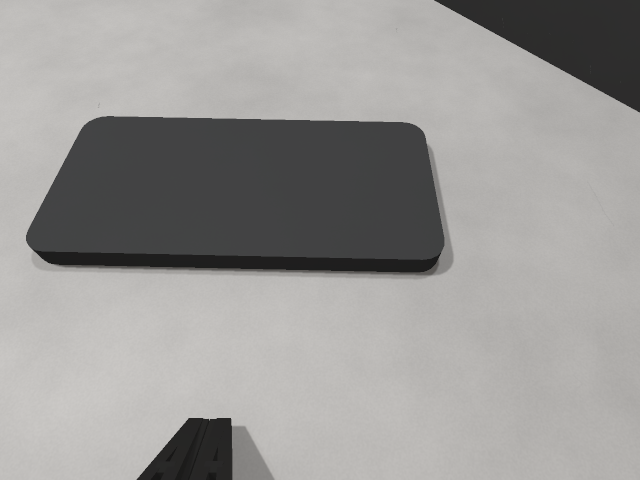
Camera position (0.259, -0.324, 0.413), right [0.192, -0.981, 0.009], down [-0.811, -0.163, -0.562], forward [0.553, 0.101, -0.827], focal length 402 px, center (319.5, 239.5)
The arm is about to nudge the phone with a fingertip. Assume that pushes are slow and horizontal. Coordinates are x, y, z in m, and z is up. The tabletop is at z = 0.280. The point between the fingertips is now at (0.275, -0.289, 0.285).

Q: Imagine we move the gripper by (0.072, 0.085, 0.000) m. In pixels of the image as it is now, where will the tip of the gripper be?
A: (75, 196)

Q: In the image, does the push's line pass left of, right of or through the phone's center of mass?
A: Left of it

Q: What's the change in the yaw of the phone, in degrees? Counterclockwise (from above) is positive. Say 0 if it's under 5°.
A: -18

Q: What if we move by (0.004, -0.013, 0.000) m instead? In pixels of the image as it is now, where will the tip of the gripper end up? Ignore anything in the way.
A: (255, 419)
